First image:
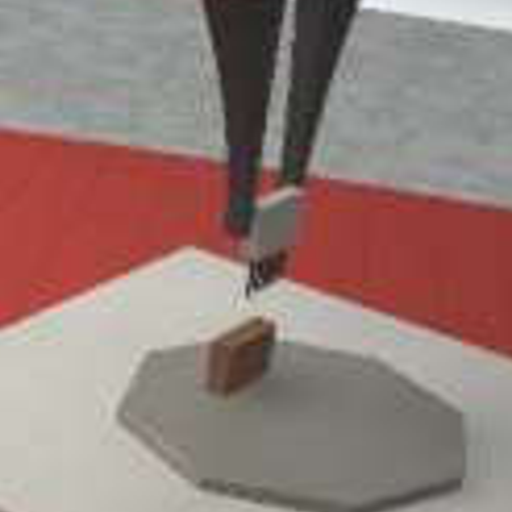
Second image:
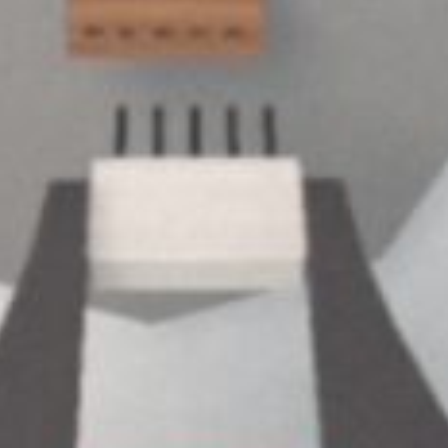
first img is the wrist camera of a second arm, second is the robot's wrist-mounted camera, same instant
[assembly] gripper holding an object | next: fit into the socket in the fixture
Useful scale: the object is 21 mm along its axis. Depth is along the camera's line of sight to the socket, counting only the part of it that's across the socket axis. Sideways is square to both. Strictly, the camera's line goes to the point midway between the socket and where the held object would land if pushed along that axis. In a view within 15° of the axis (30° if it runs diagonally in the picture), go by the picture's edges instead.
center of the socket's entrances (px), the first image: (244, 331)
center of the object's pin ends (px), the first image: (263, 288)
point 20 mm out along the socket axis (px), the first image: (257, 245)
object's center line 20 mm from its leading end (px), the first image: (276, 201)
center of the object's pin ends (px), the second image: (194, 110)
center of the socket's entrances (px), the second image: (164, 34)
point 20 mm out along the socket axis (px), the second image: (162, 173)
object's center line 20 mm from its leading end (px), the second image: (196, 264)
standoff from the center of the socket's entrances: 10 mm
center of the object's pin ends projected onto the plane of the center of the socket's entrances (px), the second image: (194, 45)
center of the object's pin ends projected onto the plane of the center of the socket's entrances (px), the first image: (257, 329)

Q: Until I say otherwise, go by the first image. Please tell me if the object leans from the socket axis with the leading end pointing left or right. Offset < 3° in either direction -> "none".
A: none

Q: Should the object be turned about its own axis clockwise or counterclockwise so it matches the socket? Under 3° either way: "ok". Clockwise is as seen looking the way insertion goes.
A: ok

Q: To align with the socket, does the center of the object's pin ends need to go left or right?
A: left

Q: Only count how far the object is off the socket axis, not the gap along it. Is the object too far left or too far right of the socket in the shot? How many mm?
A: Right, 3 mm

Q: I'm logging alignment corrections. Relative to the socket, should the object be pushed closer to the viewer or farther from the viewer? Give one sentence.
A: It should be pushed closer to the viewer.

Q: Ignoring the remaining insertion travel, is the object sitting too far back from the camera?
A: Yes.

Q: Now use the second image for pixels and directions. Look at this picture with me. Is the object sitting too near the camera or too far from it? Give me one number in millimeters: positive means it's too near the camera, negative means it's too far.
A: -1 mm
